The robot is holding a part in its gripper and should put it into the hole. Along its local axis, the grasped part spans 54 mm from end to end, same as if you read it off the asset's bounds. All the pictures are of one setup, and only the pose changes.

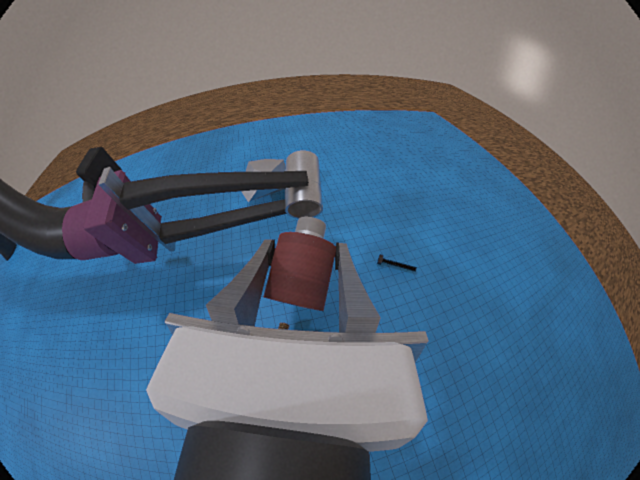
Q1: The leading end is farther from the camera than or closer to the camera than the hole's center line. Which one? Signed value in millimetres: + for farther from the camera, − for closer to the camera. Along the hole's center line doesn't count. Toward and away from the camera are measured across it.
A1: 5
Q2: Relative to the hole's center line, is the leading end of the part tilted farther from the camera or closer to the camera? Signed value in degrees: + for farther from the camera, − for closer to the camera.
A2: -7
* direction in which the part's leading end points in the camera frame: [0.21, -0.93, 0.30]
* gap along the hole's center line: 7 mm

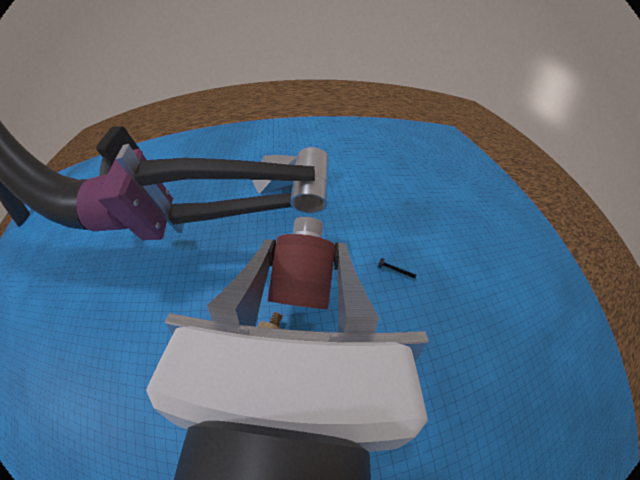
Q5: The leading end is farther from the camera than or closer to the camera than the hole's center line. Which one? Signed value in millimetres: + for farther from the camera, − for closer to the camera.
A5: 2
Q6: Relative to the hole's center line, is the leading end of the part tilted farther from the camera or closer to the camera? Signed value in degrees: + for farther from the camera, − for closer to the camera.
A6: -9
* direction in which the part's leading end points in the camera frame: [0.12, -0.95, 0.27]
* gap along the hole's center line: 12 mm

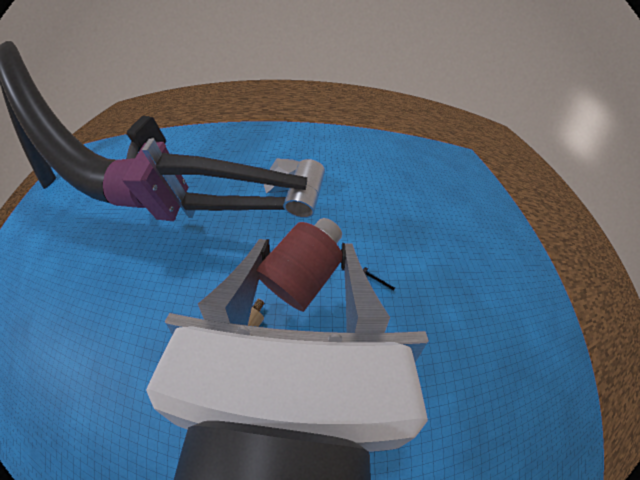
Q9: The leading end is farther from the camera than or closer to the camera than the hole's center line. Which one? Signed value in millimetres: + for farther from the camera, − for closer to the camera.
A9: -19
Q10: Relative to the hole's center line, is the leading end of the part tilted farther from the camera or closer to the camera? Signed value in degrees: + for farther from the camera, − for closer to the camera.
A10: 0
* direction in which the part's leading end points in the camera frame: [0.58, -0.71, 0.41]
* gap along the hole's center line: 19 mm

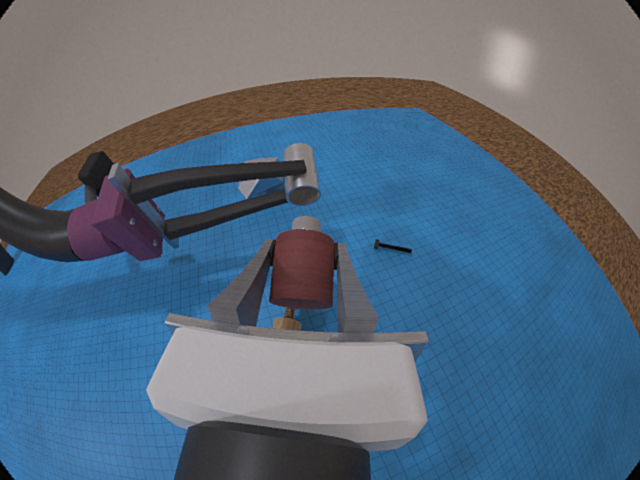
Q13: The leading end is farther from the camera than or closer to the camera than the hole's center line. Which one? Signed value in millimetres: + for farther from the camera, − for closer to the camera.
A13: 2
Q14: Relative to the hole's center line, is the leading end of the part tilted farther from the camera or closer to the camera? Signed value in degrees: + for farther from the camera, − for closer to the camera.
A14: 0
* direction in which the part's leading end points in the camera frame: [0.05, -0.91, 0.42]
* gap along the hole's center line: 20 mm

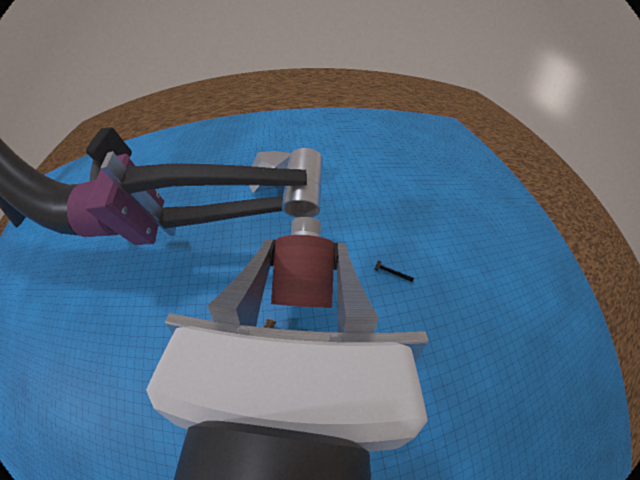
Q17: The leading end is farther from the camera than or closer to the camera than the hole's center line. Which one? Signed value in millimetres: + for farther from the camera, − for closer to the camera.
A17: 6
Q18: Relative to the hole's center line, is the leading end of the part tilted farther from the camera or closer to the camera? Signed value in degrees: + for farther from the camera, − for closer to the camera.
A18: -7
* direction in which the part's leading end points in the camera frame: [0.05, -0.96, 0.26]
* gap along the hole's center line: 5 mm

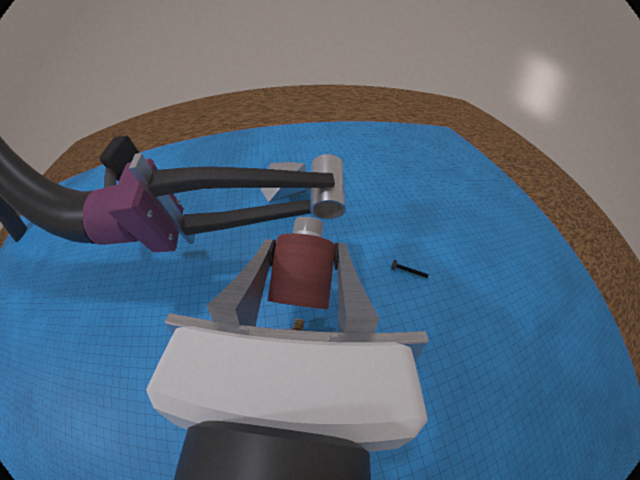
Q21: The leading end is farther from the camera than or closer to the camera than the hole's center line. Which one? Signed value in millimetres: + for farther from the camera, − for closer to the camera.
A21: -2
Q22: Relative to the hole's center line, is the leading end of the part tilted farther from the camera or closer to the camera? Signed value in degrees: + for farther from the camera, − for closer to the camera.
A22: -9
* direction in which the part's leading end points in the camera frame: [0.12, -0.95, 0.29]
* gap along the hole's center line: 10 mm

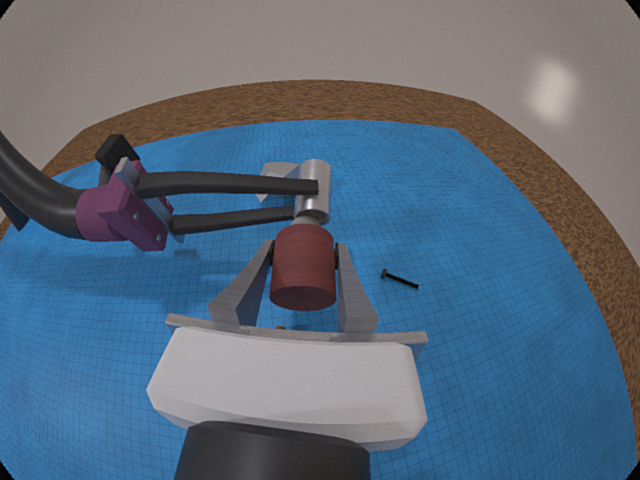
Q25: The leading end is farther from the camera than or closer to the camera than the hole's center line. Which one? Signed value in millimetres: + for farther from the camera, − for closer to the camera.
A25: 6
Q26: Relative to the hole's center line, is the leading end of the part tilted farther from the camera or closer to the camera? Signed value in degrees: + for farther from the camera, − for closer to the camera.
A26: 12
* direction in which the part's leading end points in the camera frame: [-0.01, -0.80, 0.59]
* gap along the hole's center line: 2 mm
